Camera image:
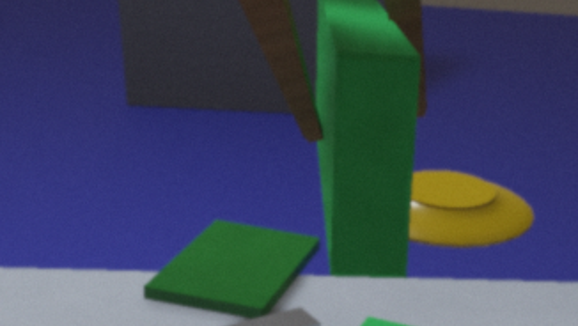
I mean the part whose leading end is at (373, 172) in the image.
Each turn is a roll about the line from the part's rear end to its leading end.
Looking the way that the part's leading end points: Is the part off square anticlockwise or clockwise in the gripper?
anticlockwise
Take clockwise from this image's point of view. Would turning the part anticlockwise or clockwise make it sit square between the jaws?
anticlockwise
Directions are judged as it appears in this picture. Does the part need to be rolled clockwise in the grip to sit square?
no
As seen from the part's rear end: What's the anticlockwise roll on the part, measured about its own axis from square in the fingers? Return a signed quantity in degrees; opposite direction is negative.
16.5
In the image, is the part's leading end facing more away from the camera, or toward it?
toward
